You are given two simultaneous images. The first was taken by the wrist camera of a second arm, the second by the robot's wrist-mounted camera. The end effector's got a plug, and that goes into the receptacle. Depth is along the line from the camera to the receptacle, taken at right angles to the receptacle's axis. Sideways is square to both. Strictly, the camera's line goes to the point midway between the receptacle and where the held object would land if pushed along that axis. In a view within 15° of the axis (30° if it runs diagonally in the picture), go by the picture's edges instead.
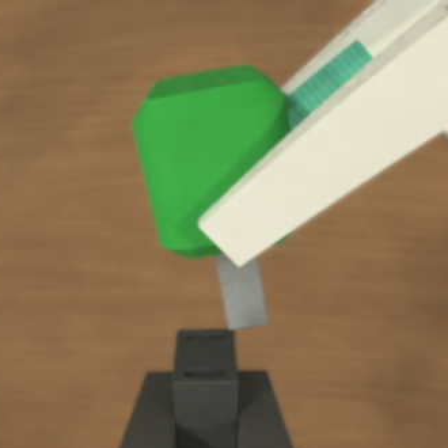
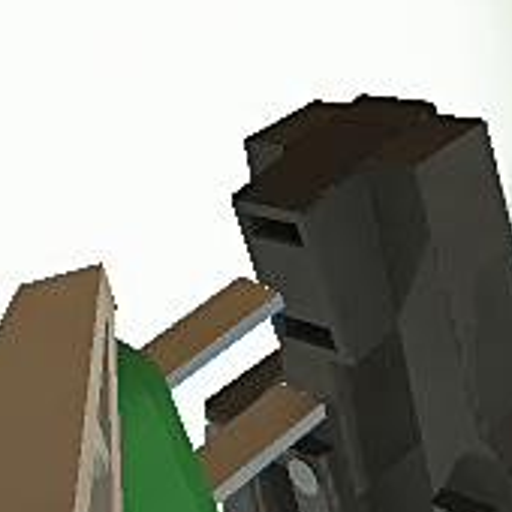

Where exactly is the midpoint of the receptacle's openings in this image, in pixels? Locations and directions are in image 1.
(205, 353)
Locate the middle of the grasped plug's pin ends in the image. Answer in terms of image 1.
(245, 308)
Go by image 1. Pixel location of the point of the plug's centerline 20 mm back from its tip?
(226, 200)
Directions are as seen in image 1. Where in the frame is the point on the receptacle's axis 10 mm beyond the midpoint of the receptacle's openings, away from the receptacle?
(204, 303)
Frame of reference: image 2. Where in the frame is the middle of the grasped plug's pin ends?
(285, 343)
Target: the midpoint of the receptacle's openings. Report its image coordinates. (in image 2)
(289, 281)
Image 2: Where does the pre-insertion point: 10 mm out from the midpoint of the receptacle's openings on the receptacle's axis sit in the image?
(227, 336)
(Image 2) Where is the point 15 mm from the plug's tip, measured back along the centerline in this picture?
(166, 435)
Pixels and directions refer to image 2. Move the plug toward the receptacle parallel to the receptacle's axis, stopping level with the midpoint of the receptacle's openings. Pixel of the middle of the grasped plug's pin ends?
(340, 292)
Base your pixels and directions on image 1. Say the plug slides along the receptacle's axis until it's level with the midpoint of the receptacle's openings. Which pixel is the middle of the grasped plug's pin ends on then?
(244, 351)
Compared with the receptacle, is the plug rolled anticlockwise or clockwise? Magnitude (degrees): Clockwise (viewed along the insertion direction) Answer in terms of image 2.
1° anticlockwise
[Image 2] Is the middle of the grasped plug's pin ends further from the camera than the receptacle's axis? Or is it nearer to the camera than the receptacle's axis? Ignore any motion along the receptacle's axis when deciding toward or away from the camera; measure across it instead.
nearer
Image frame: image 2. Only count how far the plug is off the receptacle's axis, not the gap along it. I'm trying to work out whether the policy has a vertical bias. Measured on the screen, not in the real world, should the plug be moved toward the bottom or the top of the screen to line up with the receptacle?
Top
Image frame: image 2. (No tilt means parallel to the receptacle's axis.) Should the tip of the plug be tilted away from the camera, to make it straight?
Yes
